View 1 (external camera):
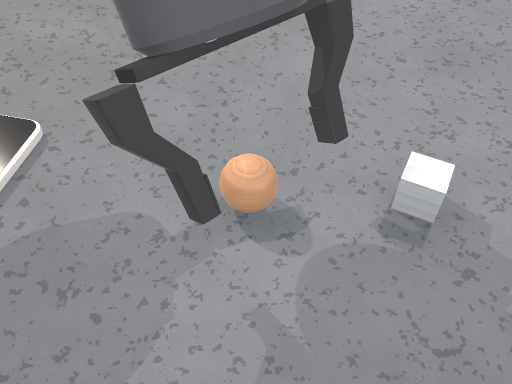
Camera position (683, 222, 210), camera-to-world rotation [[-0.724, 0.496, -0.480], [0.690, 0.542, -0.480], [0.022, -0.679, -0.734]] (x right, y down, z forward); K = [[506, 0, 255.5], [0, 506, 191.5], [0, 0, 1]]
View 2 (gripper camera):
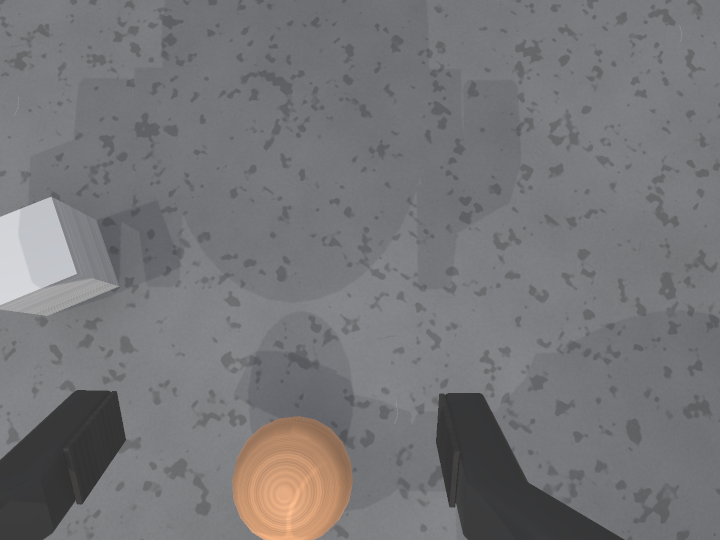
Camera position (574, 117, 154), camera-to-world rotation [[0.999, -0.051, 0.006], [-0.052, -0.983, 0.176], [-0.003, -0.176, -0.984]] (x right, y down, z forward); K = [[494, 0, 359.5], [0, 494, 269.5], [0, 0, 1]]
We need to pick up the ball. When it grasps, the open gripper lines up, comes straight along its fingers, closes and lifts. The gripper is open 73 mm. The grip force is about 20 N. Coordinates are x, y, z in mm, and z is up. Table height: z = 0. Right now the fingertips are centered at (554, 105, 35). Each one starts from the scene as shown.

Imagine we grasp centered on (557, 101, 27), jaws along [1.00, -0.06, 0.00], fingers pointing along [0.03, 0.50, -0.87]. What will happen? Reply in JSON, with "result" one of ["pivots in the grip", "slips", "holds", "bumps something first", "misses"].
{"result": "slips"}

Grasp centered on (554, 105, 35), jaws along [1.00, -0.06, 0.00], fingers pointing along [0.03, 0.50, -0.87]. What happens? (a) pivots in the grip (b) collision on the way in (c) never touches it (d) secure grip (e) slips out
c

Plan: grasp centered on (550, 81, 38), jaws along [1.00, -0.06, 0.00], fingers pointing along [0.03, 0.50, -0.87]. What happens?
The fingers miss it, and close on air.

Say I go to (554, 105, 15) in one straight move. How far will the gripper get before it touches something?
All the way

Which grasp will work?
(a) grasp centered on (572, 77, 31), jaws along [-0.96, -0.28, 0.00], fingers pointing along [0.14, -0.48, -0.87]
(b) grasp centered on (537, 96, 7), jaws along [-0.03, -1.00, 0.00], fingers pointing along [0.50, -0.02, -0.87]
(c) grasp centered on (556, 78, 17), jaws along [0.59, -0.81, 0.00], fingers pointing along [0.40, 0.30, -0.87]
(c)

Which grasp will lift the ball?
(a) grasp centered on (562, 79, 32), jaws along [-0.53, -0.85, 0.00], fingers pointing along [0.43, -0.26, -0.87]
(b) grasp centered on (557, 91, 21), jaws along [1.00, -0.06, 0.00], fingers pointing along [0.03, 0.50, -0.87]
(b)
